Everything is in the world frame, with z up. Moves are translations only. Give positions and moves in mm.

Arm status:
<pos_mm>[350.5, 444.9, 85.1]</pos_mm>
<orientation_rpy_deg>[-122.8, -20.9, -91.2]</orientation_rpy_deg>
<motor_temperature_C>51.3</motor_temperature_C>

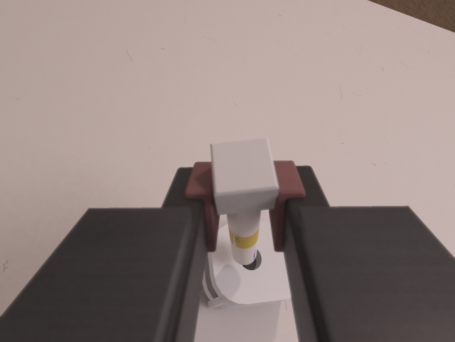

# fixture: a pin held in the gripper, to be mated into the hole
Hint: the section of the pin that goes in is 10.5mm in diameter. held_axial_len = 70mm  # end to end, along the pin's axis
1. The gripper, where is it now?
[350.5, 444.9, 85.1]

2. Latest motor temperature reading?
51.3 C

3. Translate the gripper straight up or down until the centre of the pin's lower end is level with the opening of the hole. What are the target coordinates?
[350.5, 444.9, 75.1]
